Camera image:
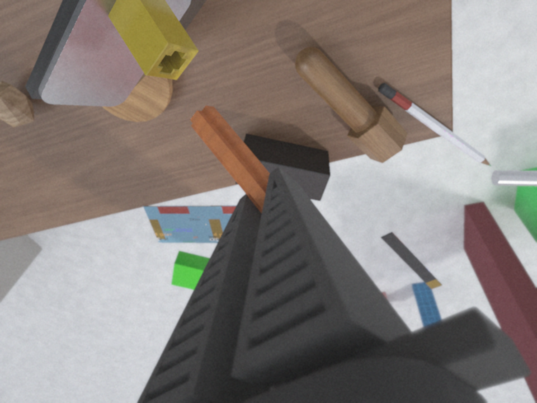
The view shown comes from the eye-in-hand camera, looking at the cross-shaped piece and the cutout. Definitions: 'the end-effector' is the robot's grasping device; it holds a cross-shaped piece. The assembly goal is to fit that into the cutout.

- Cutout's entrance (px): (173, 63)
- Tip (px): (201, 115)
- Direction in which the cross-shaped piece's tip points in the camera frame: [-0.62, -0.76, 0.19]
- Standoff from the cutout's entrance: 27.1 mm
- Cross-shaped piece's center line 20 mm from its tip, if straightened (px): (228, 156)
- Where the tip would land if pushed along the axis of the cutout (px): (167, 62)
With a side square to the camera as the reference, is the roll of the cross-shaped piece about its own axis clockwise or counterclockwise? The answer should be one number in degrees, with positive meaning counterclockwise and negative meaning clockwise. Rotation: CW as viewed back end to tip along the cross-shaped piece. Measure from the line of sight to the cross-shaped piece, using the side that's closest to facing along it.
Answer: 26
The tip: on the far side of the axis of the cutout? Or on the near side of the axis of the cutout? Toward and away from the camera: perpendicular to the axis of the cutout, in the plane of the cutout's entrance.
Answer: Near side
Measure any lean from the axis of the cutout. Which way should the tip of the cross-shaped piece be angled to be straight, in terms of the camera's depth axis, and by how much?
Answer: Toward the camera, 4°
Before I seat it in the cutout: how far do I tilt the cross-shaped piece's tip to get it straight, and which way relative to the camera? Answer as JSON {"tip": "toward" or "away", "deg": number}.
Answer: {"tip": "toward", "deg": 4}
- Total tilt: 8 degrees
